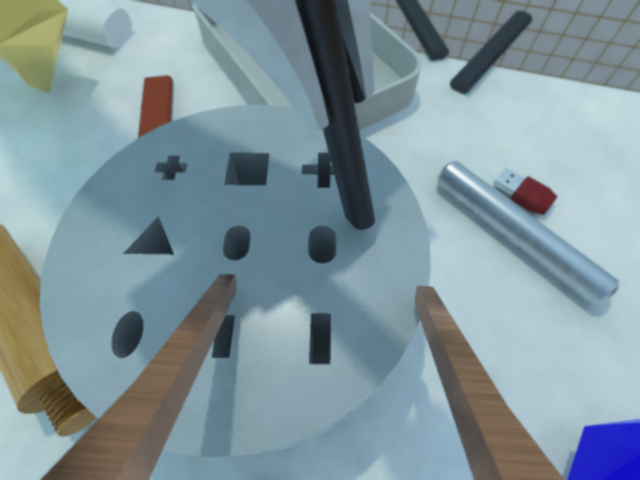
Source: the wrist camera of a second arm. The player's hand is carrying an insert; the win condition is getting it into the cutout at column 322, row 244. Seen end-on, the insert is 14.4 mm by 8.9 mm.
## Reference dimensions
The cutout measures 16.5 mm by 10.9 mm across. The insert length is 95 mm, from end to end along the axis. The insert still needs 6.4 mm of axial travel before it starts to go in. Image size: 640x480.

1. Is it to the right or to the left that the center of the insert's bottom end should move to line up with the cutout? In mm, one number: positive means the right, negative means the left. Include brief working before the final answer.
Lower end at (359, 217), cutout at (322, 244)
Gap along the axis ≈ 6.4 mm
Pushed straight in, it lands at (358, 225)
Its miss has a component of 34.2 px to the right
Scale that way ≈ 2.57 px/mm
Offset = 34.2 / 2.57 = 13.3 mm
=> -13.3
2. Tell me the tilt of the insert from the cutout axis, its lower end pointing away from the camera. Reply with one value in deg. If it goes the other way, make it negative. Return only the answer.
-13
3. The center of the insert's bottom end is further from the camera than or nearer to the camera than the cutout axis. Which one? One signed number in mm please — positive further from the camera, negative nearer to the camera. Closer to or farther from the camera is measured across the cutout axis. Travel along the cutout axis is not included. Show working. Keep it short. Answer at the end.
Lower end at (359, 217), cutout at (322, 244)
Gap along the axis ≈ 6.4 mm
Pushed straight in, it lands at (358, 225)
Its miss has a component of 21.4 px further from the camera
Scale that way ≈ 2.24 px/mm
Offset = 21.4 / 2.24 = 9.6 mm
=> 9.6
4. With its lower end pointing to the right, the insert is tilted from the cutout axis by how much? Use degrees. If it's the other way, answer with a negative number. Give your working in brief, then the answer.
Lower end at (359, 217)
50 mm back along its center line: (332, 93)
If it were straight, that would be at (376, 117)
The difference has a component of 45.2 px to the left
At about 3.64 px/mm, that's 45.2 / 3.64 = 12.4 mm
Its top leans asin(12.4 / 50) = 14° that way, so its lower end points to the right
=> 14
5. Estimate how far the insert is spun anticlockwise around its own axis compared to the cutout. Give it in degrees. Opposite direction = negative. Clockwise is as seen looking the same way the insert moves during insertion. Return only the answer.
29
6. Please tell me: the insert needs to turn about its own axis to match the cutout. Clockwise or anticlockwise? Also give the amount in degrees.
29° clockwise
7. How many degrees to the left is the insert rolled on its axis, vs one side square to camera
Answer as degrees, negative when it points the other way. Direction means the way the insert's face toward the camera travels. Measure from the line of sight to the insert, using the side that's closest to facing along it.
-22
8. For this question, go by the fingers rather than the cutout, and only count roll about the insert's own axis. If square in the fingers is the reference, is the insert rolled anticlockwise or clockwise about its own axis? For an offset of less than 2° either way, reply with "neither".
Clockwise
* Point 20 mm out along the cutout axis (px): (322, 216)
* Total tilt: 19°
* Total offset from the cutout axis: 16.4 mm
